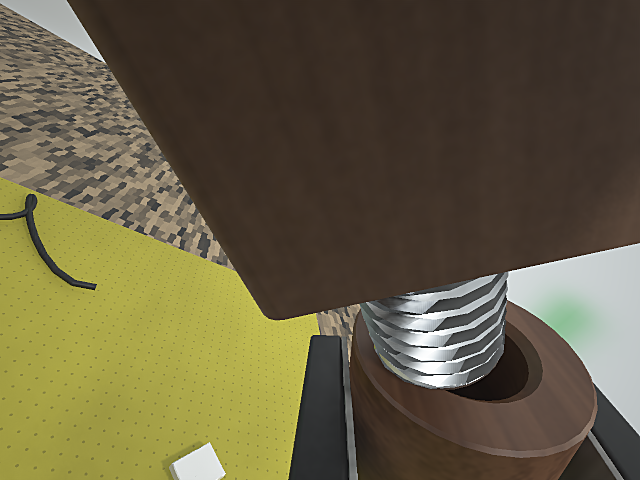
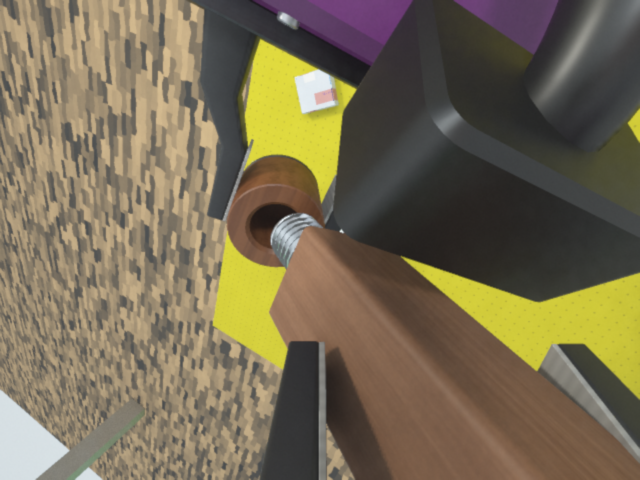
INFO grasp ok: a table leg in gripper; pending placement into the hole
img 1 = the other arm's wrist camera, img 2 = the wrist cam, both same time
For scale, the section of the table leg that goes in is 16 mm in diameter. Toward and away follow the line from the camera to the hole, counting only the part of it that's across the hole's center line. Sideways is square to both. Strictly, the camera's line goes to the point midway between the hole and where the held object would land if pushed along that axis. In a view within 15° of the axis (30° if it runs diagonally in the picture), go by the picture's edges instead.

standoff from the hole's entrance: 3 mm
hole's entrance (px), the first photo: (462,341)
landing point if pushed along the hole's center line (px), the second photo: (294,229)
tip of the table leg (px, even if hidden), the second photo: (294,235)
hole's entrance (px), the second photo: (276,229)

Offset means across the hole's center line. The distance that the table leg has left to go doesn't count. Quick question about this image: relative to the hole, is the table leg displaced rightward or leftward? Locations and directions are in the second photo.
It's displaced rightward.

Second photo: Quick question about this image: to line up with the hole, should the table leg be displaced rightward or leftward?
It should be displaced leftward.

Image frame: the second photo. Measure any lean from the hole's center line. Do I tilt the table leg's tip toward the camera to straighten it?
Yes.
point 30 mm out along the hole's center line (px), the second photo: (271,296)
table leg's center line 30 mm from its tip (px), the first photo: (395,92)
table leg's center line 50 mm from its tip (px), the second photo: (396,360)
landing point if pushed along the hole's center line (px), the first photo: (429,351)
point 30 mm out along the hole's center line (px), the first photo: (533,107)

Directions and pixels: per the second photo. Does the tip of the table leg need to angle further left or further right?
Further right

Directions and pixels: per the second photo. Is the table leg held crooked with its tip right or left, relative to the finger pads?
left
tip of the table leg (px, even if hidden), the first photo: (434,332)
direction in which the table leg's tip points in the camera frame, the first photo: [0.30, 0.75, 0.58]
